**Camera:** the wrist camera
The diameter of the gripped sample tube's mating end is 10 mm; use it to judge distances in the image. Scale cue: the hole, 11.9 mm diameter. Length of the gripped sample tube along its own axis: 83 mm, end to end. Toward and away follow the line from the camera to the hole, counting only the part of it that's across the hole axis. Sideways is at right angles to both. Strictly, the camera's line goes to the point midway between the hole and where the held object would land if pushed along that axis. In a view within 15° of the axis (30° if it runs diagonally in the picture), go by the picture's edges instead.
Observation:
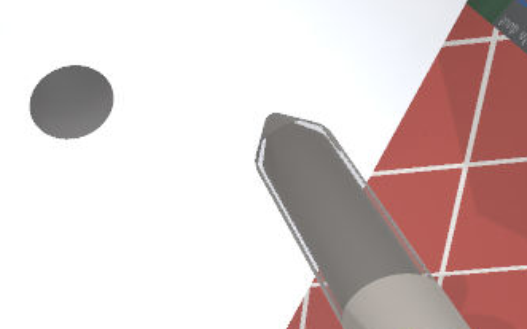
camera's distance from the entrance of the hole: 15.3 cm
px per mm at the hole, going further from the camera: 6.1
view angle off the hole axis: 29 degrees
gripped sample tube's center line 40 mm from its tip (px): (390, 307)
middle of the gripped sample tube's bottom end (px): (274, 120)
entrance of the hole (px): (71, 103)
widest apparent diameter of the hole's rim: 86 px
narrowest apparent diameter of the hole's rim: 72 px
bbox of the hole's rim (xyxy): [29, 65, 113, 139]
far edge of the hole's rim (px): (88, 134)
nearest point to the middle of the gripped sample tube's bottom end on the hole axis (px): (78, 126)
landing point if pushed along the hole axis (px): (259, 97)
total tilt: 1 degree
